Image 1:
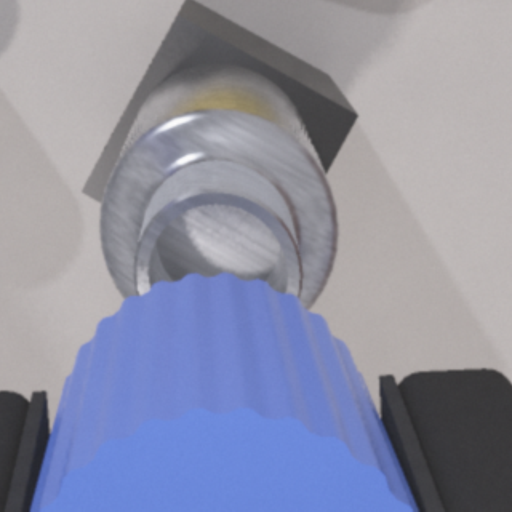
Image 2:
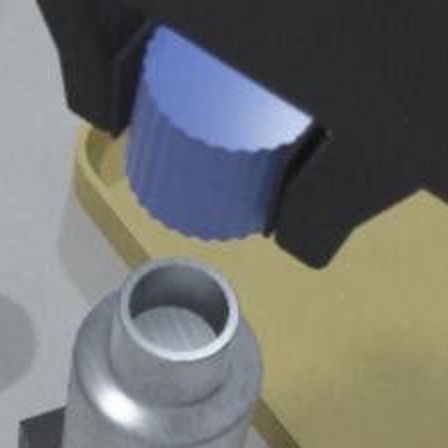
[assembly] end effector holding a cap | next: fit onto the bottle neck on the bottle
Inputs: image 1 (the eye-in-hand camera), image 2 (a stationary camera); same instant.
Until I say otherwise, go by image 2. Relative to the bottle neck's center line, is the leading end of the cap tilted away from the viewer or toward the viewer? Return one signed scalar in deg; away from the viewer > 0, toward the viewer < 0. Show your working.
Leading end at (210,168)
20 mm back along its center line: (230,95)
If it were straight, that would be at (225,93)
The difference has a component of 0.8 px toward the viewer
At about 5.14 px/mm, that's 0.8 / 5.14 = 0.2 mm
Its back end leans asin(0.2 / 20) = 1° that way, so its leading end points away from the viewer
Answer: 1
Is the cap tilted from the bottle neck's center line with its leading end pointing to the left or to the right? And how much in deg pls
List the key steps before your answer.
Leading end at (210,168)
20 mm back along its center line: (230,95)
If it were straight, that would be at (225,93)
The difference has a component of 5.2 px to the right
At about 6.53 px/mm, that's 5.2 / 6.53 = 0.8 mm
Its back end leans asin(0.8 / 20) = 2° that way, so its leading end points to the left
Answer: Left, 2 degrees
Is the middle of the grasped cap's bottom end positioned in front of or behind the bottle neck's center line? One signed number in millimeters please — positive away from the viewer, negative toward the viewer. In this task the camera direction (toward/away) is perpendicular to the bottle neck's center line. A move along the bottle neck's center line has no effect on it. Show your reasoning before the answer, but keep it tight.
Image 2: leading end at (210,168), bottle neck at (179,307)
Image 1: leading end at (215,433), bottle neck at (217,274)
Let g be the gap along the axis, d the offset away from image 2's camera, and s the offset to the right in image 2
s ≈ 0.4 mm
In image 2 it looks 23.3 mm out along the axis: 0.52 g + 0.86 d = 23.3
In image 1 it looks 13.3 mm out along the axis: 0.33 g - 0.83 d - 0.45 s = 13.3
Solving: g = 43.2 mm, d = 0.9 mm
Answer: 0.9
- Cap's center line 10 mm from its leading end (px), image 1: (219,496)
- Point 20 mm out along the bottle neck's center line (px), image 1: (217,336)
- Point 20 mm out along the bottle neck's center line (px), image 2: (191,249)
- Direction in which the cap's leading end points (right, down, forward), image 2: [-0.10, 0.54, 0.84]
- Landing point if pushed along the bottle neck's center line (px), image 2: (182,303)
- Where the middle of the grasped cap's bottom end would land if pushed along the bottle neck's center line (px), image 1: (216,266)
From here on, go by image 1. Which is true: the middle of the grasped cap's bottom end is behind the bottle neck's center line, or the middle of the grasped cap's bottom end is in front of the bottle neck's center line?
In front
